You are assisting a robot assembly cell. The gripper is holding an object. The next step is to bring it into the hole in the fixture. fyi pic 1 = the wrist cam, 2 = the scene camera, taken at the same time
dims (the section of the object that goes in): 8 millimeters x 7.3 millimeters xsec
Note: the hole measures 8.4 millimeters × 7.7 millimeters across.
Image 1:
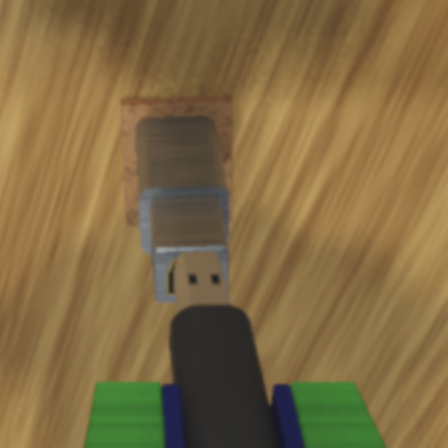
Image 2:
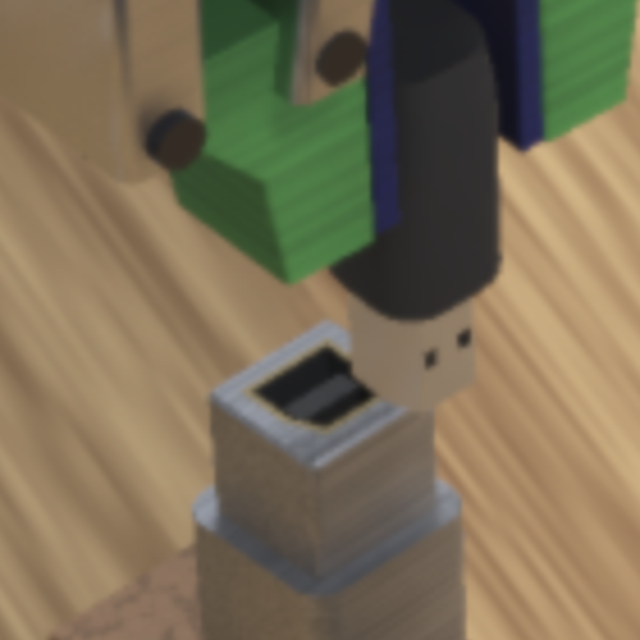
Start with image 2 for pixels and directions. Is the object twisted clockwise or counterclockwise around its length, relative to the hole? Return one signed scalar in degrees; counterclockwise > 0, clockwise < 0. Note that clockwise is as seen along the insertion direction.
-2.7

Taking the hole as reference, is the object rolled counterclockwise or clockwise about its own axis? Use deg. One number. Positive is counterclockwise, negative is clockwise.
-2.7

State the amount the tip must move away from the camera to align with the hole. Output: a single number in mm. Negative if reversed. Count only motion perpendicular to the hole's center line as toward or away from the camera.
10

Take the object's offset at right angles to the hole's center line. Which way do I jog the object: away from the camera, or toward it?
away

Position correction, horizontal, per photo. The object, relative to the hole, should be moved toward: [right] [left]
Left

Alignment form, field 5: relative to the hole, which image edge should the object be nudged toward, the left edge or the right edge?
Left edge

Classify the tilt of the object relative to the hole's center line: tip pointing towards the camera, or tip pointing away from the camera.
Away

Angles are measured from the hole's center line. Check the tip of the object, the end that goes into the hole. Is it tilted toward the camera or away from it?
Away from it

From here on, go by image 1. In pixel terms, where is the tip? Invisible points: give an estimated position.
[198, 267]

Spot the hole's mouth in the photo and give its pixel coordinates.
[191, 276]

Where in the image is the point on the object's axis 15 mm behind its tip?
[212, 351]

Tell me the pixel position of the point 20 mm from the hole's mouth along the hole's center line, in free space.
[205, 384]

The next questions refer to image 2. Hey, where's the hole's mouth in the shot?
[320, 390]

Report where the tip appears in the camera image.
[419, 377]

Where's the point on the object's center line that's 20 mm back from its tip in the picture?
[411, 193]

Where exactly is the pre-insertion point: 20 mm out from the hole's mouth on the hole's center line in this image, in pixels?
[309, 204]

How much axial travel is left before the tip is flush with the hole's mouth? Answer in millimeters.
9 mm

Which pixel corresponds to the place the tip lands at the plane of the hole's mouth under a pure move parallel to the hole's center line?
[423, 463]

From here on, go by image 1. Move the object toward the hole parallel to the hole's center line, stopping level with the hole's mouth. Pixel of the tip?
[192, 223]
